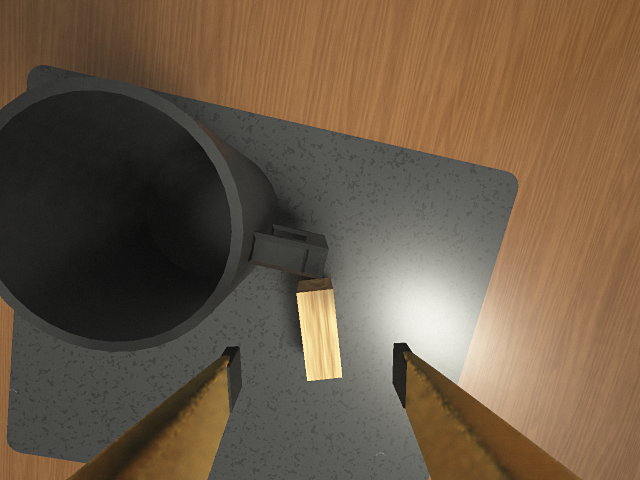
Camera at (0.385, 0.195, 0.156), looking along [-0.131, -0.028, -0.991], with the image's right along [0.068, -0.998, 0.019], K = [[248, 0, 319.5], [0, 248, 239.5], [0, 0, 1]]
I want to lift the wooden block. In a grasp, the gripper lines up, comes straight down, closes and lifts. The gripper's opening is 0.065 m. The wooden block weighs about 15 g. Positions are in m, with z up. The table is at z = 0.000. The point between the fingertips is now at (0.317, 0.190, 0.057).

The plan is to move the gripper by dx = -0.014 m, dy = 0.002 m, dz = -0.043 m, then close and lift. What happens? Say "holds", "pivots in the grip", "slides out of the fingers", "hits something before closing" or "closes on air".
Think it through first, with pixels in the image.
Open fingertips: (258, 341) and (365, 339)
Their height above the table: 0.014 m
Way in: clear.
The fingers overlap it by 0.009 m from their tips.
Width at the pads: 0.020 m
Once gripped, the pads press on it head-on.
Weight: about 15 g
Center of mass: (319, 326), 0.008 m horizontally from the middle of where it's gripped
The pads can hold that.
Answer: holds

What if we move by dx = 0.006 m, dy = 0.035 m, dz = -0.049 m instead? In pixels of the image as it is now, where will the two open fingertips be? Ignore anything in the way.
(207, 303) and (312, 301)

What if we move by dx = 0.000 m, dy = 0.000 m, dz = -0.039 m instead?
(260, 324) and (372, 322)

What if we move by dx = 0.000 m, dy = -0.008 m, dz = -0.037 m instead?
(274, 326) and (386, 323)

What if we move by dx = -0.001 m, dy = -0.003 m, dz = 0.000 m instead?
(247, 370) and (398, 366)

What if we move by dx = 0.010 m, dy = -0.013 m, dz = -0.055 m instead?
(286, 298) and (387, 296)

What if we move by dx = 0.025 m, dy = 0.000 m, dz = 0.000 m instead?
(243, 310) and (398, 307)

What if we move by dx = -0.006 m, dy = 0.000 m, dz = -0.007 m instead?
(245, 369) and (386, 365)
